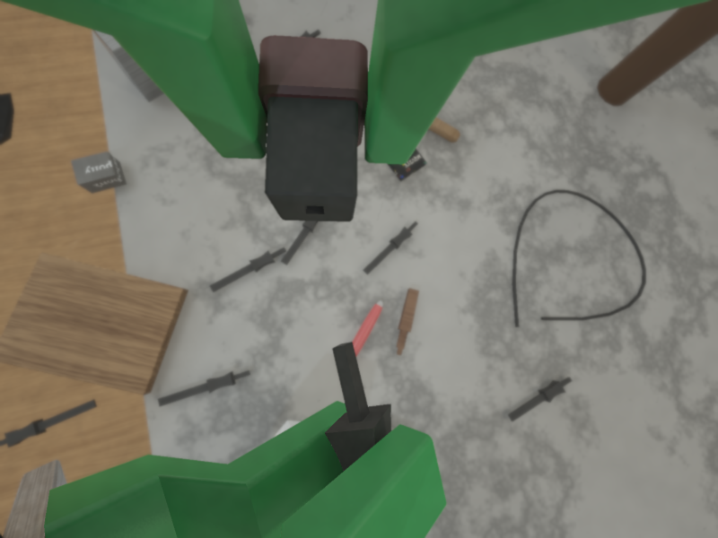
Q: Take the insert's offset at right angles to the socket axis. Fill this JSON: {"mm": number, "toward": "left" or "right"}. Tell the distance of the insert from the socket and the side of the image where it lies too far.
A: {"mm": 5.3, "toward": "right"}
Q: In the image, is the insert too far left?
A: No
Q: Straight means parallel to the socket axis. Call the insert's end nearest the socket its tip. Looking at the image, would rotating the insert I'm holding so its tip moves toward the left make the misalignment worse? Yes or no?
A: Yes
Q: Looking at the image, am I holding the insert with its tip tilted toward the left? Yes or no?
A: Yes
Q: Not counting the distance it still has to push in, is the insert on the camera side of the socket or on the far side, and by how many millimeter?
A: On the far side, 10.5 mm.
